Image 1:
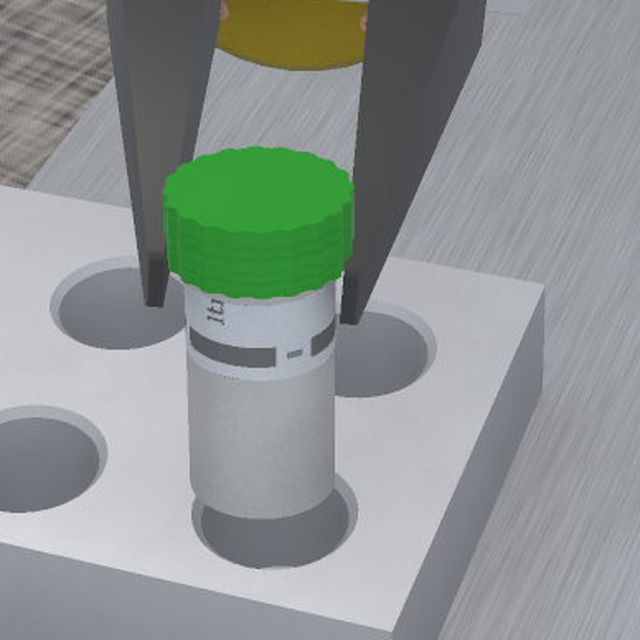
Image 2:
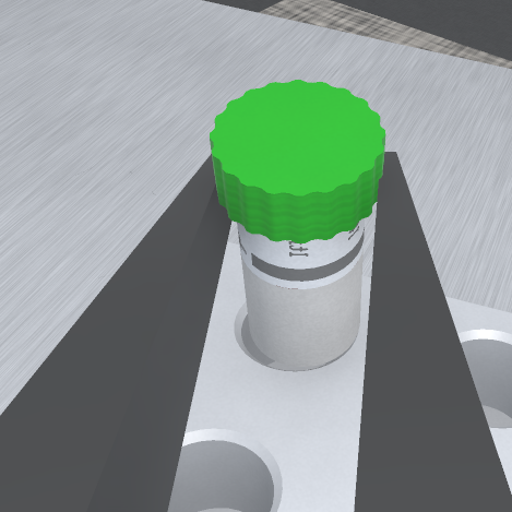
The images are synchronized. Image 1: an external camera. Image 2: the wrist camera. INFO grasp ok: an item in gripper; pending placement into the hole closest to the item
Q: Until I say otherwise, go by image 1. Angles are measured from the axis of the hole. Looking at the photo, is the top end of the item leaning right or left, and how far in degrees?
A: Right, 2°
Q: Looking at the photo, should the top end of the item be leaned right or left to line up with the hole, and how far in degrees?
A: Left, 2°
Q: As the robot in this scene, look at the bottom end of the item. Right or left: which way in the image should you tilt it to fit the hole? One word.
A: right
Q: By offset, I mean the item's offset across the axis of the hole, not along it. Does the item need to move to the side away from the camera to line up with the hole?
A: No
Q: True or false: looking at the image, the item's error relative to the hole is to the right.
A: False
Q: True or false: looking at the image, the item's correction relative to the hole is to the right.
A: True
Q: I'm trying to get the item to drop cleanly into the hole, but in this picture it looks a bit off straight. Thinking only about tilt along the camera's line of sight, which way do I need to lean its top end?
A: Toward the camera
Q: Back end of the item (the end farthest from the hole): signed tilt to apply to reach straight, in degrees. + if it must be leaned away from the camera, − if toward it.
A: -9°
